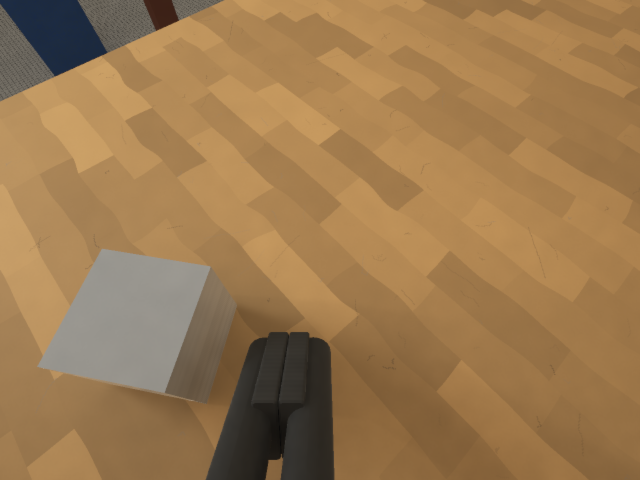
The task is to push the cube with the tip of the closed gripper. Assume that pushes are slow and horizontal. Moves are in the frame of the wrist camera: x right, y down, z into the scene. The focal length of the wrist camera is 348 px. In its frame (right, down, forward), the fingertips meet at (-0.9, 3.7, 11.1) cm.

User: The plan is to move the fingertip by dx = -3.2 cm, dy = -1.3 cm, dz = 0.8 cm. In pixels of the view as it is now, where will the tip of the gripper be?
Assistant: (197, 309)

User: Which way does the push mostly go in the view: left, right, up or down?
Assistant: left

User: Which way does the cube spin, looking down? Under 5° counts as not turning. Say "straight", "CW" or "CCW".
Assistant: CCW
